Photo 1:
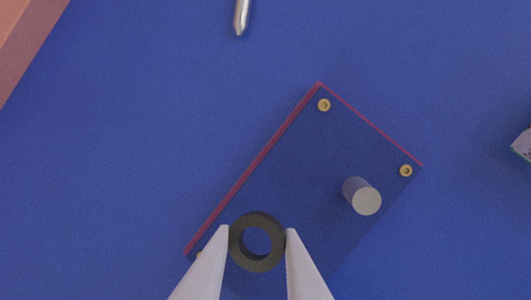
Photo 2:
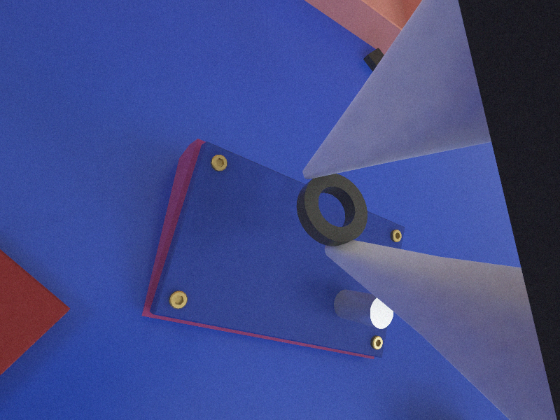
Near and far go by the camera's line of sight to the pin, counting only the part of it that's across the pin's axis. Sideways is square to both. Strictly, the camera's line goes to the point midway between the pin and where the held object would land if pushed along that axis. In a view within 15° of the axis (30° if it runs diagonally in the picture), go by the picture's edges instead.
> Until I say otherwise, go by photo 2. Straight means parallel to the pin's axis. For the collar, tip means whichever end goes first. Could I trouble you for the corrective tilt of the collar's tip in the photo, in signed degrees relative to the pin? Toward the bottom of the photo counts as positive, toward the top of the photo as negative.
-15°
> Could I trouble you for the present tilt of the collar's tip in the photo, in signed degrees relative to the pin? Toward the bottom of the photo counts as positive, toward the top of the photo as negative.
+15°
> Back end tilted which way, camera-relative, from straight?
Toward the camera.
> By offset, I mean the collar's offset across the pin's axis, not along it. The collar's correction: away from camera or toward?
Away from the camera.
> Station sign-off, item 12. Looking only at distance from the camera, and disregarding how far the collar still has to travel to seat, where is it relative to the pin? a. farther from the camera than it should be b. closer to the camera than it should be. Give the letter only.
b
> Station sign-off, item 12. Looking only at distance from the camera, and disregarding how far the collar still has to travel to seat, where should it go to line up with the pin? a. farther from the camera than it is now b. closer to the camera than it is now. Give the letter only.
a
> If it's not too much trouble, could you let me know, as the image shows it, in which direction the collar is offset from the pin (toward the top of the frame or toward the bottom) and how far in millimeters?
Toward the top of the frame, 29.5 mm
